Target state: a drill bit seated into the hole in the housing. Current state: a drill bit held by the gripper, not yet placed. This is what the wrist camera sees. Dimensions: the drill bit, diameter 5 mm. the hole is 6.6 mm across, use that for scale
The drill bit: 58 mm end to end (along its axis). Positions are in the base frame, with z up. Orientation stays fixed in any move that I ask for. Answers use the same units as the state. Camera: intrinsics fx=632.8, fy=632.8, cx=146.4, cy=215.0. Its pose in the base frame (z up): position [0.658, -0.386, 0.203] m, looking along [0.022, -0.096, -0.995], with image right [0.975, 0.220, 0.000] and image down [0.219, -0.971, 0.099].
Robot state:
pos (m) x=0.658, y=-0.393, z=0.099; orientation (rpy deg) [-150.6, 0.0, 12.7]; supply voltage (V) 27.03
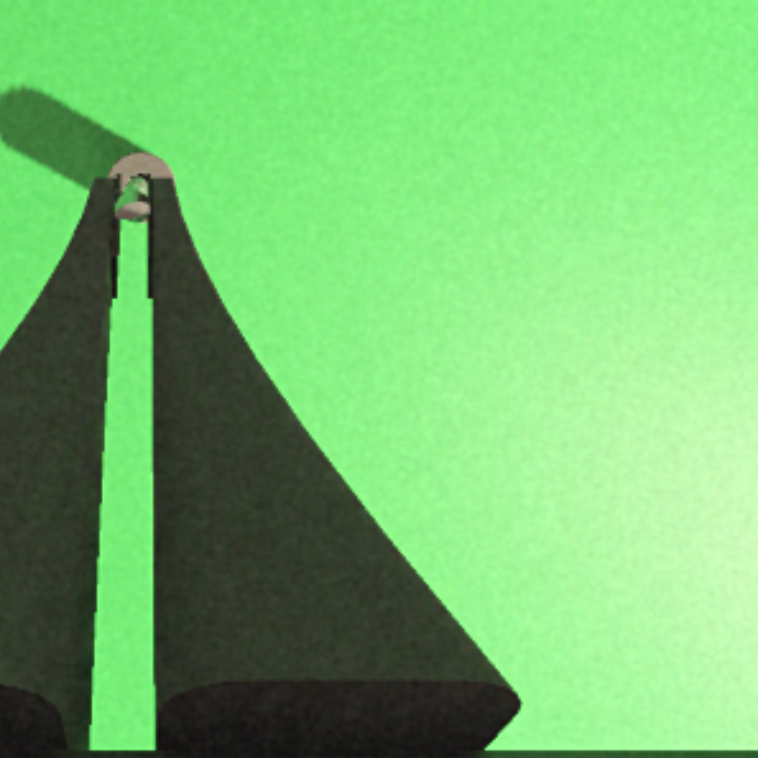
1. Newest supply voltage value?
27.03 V

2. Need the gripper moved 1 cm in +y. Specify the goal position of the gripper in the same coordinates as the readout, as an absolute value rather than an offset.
x=0.658, y=-0.383, z=0.099

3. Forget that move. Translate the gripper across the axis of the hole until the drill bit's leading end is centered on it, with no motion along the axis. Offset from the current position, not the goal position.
x=0.001, y=0.000, z=0.000
